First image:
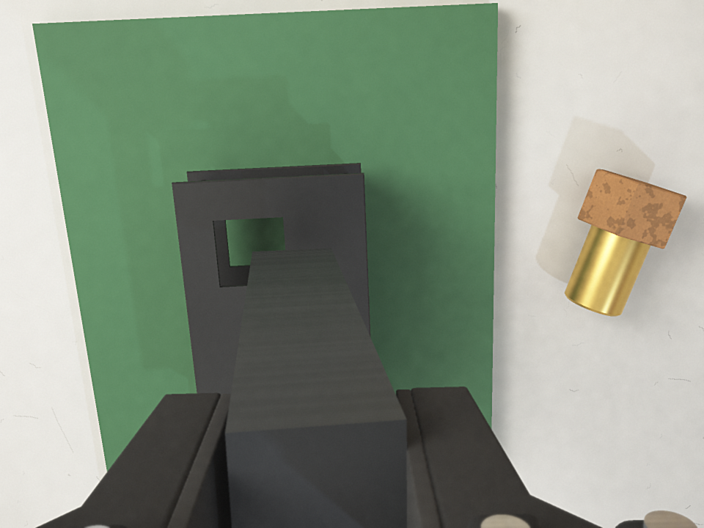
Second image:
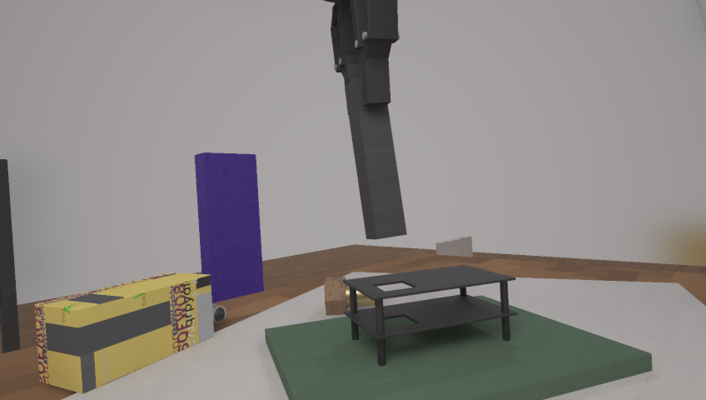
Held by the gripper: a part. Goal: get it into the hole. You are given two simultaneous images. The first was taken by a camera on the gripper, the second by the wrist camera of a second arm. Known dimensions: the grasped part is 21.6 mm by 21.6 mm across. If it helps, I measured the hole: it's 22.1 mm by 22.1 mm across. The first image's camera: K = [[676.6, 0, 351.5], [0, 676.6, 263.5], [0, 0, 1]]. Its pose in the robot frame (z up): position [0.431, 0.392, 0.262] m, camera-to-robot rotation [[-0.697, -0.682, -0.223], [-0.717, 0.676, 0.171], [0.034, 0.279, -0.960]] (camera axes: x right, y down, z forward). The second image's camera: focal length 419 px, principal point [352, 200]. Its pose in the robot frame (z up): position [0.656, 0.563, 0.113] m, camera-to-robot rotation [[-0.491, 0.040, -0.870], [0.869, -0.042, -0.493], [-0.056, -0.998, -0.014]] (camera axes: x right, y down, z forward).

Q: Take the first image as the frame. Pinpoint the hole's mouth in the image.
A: [250, 252]

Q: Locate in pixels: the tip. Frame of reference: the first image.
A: [293, 287]

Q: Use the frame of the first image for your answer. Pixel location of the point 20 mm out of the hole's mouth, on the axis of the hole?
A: [243, 270]

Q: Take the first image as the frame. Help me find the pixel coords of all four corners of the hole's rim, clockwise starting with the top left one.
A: [212, 220], [283, 217], [287, 283], [219, 287]

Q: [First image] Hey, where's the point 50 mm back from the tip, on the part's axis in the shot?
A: [301, 347]

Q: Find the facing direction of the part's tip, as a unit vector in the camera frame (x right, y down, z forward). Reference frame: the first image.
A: [-0.11, -0.21, 0.97]

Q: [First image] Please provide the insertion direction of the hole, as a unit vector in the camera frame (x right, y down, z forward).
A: [-0.03, -0.28, 0.96]

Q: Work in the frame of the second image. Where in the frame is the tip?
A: [386, 237]

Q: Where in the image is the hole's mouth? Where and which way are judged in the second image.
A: [394, 285]

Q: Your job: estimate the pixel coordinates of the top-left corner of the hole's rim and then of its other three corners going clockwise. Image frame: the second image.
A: [372, 284], [402, 280], [417, 286], [385, 291]

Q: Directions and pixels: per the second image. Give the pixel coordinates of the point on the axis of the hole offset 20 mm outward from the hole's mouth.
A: [392, 255]

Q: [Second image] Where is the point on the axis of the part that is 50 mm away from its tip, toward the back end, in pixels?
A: [375, 165]

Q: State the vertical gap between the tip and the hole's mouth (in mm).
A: 30.4 mm

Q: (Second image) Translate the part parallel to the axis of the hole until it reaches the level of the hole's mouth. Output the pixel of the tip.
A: [388, 281]

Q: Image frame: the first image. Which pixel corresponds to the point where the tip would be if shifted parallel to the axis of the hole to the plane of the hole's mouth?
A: [298, 258]

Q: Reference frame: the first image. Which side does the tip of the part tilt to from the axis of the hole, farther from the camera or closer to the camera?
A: farther

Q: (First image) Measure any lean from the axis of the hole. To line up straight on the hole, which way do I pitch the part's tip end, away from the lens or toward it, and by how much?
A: Toward the lens, 5°

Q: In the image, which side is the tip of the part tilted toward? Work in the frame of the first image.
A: Left

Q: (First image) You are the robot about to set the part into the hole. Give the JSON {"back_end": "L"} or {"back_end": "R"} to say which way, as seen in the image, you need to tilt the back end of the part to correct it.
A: {"back_end": "L"}

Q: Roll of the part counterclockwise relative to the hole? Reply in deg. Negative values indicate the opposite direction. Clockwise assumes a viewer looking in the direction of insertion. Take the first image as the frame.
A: -1

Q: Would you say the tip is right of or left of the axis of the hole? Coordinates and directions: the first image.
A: right

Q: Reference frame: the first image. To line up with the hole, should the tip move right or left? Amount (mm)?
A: left, 15.0 mm
